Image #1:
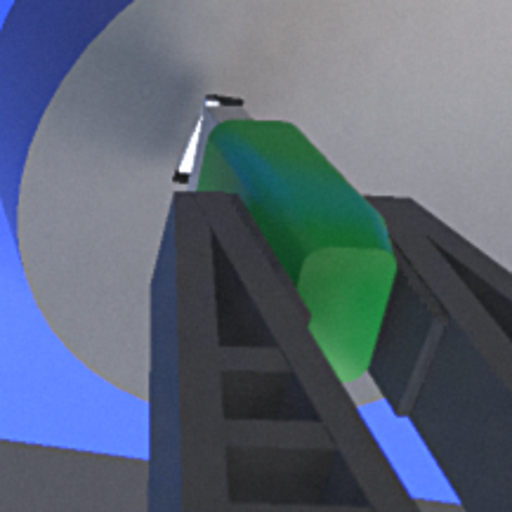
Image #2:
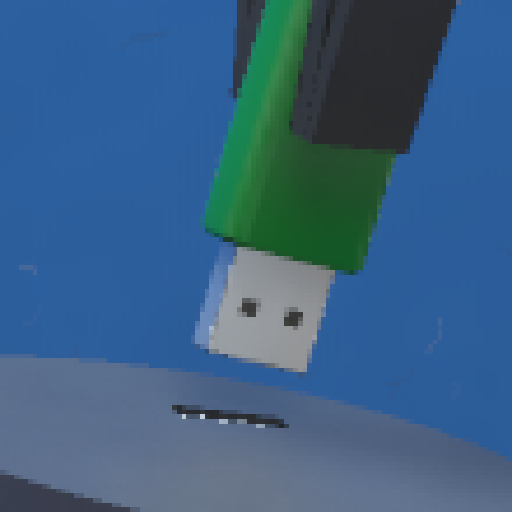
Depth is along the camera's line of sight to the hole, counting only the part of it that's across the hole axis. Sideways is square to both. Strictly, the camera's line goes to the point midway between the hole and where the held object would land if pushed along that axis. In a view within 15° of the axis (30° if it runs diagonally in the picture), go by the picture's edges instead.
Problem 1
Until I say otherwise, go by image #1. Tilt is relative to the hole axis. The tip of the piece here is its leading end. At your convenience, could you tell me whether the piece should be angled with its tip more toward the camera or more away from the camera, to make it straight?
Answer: Toward
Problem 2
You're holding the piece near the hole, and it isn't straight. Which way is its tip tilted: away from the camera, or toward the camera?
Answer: away
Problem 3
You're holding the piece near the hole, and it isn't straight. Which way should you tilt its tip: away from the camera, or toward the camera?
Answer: toward
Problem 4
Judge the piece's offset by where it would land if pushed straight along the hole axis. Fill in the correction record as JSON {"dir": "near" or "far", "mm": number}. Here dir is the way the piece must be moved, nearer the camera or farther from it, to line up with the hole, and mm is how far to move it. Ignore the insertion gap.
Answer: {"dir": "far", "mm": 2.0}
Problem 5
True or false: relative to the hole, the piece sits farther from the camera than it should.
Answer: False
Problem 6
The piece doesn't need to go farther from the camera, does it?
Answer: Yes, it does.
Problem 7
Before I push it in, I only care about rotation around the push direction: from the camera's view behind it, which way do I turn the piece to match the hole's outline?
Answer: Clockwise
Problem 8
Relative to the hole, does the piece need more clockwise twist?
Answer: Yes.
